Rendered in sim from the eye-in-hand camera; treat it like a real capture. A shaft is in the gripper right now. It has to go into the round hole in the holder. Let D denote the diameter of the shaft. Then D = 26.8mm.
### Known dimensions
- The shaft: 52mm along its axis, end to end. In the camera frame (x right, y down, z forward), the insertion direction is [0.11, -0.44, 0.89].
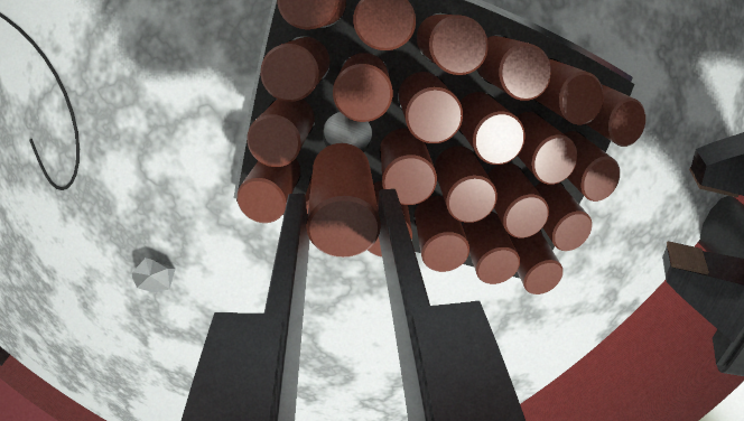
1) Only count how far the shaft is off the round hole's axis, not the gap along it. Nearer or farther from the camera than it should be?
farther

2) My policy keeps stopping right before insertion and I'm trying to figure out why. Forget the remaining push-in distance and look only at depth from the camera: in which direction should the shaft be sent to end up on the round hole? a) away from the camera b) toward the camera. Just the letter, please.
b

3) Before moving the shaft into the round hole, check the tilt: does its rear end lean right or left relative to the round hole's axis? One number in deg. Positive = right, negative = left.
6

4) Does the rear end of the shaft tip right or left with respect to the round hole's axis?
right

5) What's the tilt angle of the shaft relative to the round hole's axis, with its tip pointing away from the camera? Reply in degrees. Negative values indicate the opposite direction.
-1
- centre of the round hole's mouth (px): (347, 134)
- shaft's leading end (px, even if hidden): (341, 168)
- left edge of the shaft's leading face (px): (316, 164)
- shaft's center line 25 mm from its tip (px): (342, 193)
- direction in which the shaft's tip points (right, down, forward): [0.02, -0.47, 0.88]
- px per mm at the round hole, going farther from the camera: 1.7
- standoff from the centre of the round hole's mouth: 41.4 mm
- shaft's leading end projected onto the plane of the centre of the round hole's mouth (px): (346, 140)
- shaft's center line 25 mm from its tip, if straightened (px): (336, 191)
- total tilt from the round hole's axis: 6°
